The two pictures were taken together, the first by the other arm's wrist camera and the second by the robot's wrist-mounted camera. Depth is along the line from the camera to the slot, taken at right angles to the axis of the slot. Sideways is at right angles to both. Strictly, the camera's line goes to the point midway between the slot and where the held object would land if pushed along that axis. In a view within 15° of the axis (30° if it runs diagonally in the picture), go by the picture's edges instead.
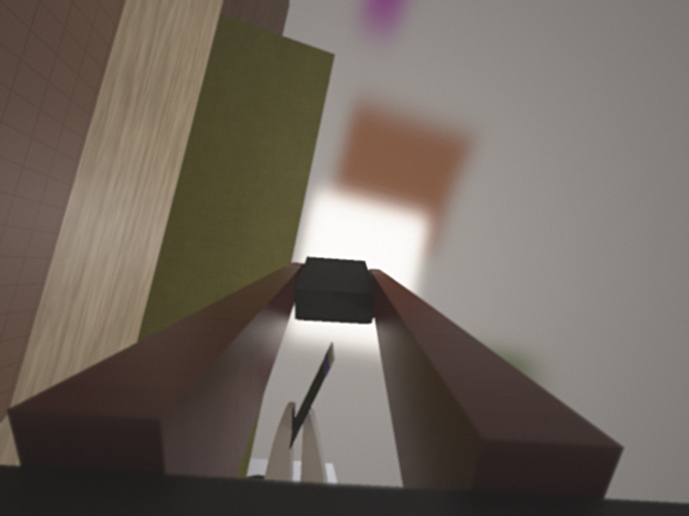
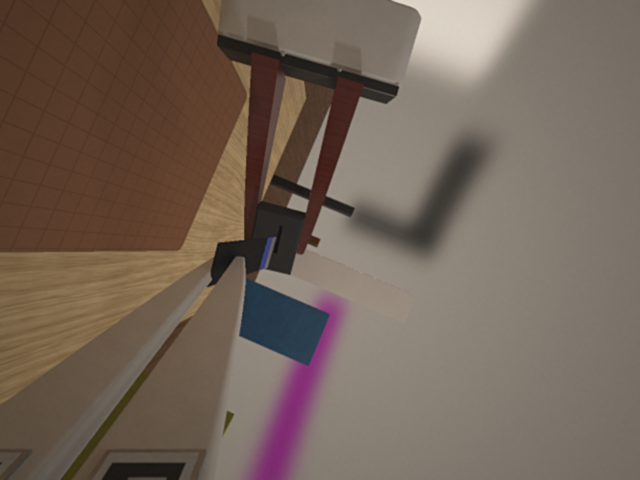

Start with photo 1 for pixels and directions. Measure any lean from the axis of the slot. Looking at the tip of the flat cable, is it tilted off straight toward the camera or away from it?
Away
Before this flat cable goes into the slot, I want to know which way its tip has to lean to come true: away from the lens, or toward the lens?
Toward the lens
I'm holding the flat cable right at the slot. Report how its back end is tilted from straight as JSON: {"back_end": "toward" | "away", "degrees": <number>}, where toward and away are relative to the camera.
{"back_end": "toward", "degrees": 13}
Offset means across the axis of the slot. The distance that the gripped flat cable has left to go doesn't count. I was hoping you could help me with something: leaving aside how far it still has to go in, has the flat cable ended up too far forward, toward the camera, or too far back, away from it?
forward
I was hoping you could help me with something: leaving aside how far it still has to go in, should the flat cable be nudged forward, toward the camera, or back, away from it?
back
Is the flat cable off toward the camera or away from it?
toward
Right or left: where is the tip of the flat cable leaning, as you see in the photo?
right
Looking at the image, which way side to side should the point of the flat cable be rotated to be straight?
Left
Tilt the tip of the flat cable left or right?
Left
